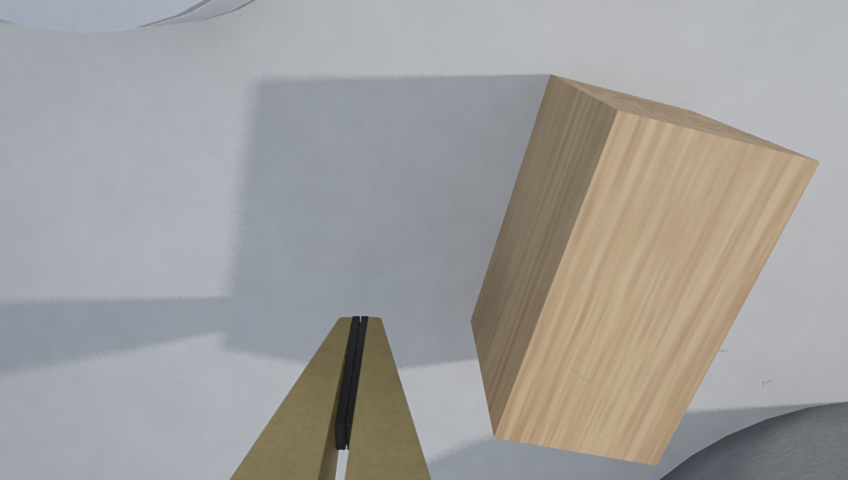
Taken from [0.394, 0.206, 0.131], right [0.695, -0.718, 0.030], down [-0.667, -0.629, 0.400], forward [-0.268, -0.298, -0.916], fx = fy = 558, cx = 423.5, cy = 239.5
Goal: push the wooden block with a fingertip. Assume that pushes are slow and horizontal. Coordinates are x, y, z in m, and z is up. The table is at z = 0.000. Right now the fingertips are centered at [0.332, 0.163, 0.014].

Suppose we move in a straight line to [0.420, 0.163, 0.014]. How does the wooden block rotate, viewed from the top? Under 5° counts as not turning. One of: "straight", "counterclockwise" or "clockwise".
clockwise

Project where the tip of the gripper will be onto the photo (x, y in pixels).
[648, 54]
